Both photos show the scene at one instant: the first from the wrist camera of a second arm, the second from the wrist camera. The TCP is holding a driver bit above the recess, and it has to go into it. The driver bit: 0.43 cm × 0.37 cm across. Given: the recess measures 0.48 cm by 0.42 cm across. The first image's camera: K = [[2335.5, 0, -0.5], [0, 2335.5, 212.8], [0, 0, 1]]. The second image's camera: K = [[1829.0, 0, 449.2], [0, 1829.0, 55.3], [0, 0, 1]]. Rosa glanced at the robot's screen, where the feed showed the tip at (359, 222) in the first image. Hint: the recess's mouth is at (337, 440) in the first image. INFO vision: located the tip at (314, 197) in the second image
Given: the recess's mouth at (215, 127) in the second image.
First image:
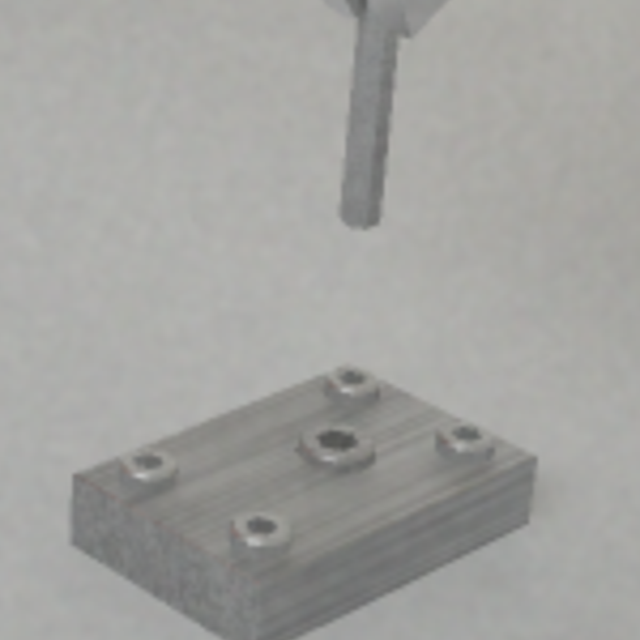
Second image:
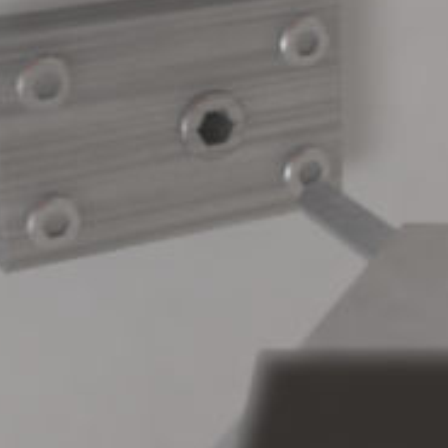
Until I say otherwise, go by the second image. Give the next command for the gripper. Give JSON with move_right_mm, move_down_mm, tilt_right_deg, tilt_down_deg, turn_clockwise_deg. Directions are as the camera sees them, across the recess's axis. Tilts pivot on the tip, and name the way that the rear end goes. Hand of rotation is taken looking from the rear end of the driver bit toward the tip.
{"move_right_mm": 0.0, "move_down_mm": 0.0, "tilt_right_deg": 0, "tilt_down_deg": 0, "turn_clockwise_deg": 0}
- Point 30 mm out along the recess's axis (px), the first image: (363, 178)
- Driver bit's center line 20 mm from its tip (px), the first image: (377, 36)
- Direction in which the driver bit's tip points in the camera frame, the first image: [-0.03, 0.92, 0.39]
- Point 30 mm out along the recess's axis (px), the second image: (335, 212)
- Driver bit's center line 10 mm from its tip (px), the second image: (359, 229)
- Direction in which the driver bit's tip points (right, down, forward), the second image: [-0.51, -0.25, 0.82]
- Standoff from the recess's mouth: 25 mm
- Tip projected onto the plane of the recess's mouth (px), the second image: (215, 127)
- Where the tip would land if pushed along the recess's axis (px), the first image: (337, 440)
